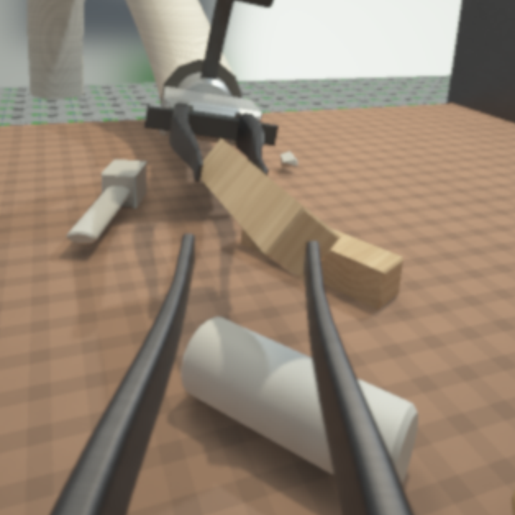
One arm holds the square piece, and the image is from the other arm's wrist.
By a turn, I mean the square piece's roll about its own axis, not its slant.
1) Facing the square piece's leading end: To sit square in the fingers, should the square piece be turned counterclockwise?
Yes
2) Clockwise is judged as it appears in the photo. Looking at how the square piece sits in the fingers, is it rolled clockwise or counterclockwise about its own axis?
Clockwise
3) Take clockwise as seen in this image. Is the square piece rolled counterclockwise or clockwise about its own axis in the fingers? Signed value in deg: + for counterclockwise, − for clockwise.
-31.6
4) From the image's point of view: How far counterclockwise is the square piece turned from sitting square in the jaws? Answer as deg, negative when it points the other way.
-31.6
